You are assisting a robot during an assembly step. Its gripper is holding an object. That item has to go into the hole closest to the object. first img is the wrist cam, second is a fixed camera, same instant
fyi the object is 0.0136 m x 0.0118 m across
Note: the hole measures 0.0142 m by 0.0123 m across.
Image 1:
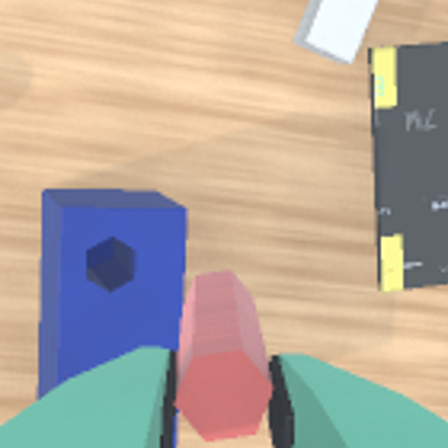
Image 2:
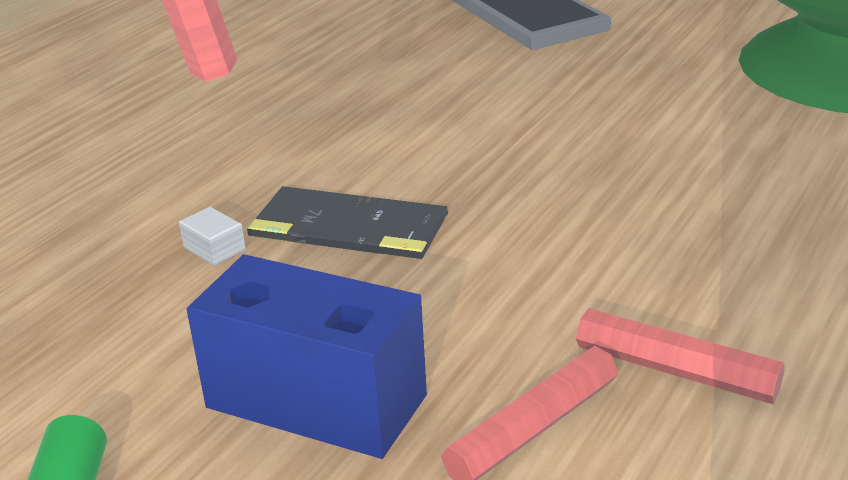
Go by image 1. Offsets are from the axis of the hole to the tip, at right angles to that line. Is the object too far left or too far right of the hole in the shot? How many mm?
Right, 8.2 mm
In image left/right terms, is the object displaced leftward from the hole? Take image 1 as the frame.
No
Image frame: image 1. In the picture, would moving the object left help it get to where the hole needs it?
Yes
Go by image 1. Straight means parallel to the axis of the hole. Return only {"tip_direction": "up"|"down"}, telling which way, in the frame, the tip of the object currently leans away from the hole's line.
{"tip_direction": "down"}
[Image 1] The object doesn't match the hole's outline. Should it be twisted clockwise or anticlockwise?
anticlockwise
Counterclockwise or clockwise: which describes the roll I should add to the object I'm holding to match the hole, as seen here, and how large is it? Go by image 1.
Counterclockwise, 19°.
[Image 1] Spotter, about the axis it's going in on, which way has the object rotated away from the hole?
Clockwise
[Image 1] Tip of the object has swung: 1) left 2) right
2
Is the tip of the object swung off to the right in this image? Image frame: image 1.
Yes.
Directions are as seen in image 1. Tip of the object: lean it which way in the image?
Left
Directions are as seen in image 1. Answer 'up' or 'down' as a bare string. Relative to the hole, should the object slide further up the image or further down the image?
down
